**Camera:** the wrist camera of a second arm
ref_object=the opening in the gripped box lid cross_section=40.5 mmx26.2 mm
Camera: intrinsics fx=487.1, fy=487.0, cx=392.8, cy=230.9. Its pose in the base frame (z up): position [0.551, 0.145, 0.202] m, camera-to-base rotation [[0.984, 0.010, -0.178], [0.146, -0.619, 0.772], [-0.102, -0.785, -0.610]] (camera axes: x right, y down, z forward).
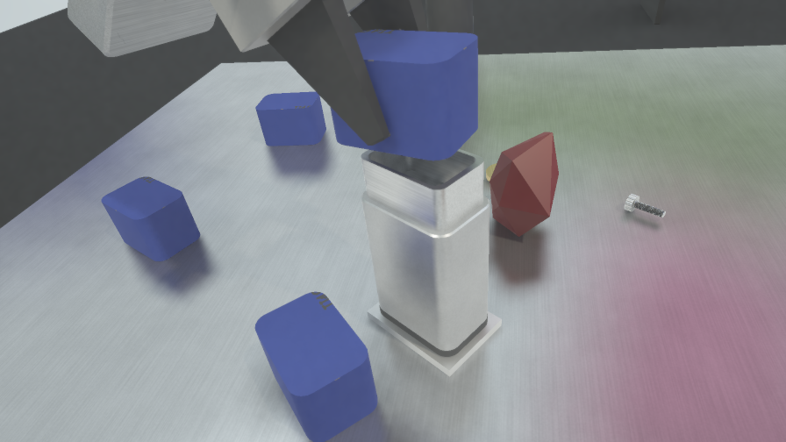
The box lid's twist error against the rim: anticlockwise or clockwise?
The twist error is anticlockwise.
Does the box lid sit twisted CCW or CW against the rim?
It sits twisted 15.0° CCW.
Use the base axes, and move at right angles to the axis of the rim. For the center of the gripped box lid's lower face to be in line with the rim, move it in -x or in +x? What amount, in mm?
+x, 5 mm
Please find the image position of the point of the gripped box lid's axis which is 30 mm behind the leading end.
[398, 45]
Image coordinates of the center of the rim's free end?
[420, 157]
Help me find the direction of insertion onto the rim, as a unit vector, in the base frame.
[0.00, 0.00, -1.00]
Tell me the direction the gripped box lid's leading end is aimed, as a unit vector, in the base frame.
[0.01, -0.03, -1.00]
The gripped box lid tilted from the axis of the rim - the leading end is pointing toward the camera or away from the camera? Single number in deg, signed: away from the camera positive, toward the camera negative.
-1.8
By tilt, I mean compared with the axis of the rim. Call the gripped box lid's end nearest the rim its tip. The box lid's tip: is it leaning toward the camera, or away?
toward
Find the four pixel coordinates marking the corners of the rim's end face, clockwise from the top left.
[356, 156], [405, 129], [488, 159], [439, 192]
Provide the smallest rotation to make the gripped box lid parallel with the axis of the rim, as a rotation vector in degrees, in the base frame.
[2, 0, 0]
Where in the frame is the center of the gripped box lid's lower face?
[406, 133]
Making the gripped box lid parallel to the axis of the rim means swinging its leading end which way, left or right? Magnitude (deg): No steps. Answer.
left, 0.1°
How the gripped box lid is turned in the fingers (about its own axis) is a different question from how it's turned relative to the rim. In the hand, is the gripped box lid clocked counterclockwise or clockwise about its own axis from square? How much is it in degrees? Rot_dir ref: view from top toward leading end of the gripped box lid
counterclockwise, 0.5°
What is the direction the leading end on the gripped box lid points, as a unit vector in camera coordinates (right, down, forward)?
[0.10, 0.80, 0.59]
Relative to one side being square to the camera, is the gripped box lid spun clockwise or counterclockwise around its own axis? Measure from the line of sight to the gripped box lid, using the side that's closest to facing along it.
clockwise
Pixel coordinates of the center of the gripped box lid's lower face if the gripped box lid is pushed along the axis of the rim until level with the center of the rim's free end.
[408, 152]
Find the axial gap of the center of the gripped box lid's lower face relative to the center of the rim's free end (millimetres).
7 mm
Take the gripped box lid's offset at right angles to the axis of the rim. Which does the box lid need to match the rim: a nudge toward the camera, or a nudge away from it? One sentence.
It needs a nudge toward the camera.
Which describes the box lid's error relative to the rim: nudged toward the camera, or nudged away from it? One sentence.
It's nudged away from the camera.
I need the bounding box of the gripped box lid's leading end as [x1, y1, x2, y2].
[329, 109, 483, 163]
